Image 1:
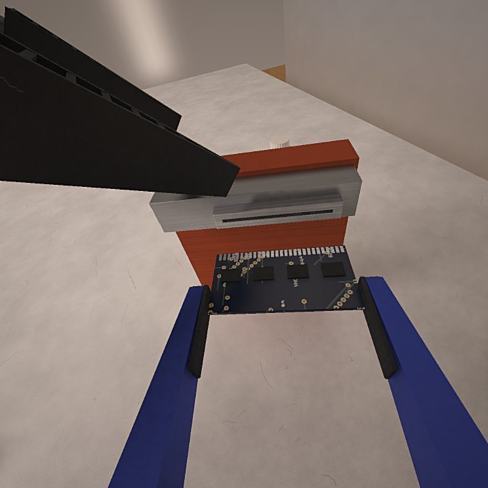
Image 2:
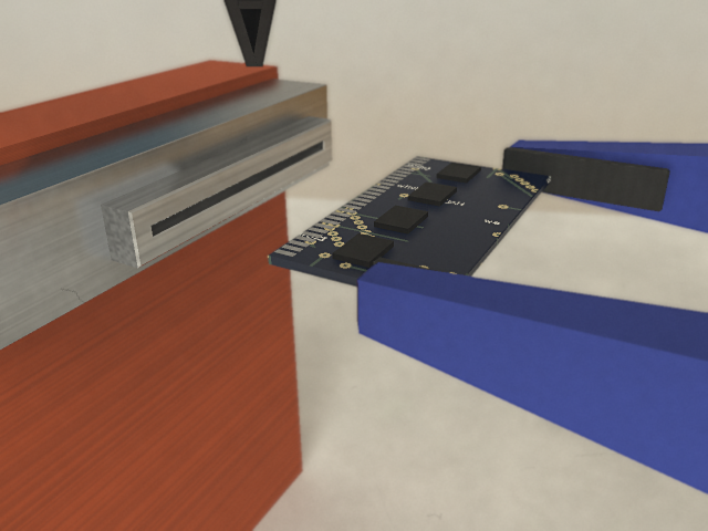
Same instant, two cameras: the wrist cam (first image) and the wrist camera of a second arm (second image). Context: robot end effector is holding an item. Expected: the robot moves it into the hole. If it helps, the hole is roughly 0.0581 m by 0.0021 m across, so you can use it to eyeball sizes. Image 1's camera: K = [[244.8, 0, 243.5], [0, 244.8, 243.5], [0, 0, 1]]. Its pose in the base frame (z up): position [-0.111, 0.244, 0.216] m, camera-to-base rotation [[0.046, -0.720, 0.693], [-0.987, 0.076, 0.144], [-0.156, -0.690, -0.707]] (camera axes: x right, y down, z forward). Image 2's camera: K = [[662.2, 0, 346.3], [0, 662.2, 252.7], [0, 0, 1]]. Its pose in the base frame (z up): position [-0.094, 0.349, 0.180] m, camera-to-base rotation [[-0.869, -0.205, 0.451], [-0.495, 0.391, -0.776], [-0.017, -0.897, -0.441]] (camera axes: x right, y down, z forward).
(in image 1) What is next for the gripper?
It's lined up and straight, so push it straight in.
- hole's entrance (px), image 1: (276, 216)
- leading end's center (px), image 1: (278, 251)
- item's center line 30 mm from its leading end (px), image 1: (282, 310)
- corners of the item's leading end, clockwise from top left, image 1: (218, 254), (342, 245), (342, 247), (219, 256)
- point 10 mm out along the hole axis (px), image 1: (277, 229)
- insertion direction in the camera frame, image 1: [0.05, -0.72, 0.69]
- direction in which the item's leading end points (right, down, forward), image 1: [0.05, -0.72, 0.69]
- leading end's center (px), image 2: (354, 200)
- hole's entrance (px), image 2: (252, 181)
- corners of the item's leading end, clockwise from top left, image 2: (270, 252), (414, 156), (414, 163), (270, 261)
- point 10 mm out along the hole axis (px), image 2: (291, 189)
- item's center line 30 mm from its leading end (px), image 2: (505, 229)
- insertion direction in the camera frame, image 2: [-0.87, -0.21, 0.45]
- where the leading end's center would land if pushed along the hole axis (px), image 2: (252, 180)
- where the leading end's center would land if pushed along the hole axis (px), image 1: (276, 216)
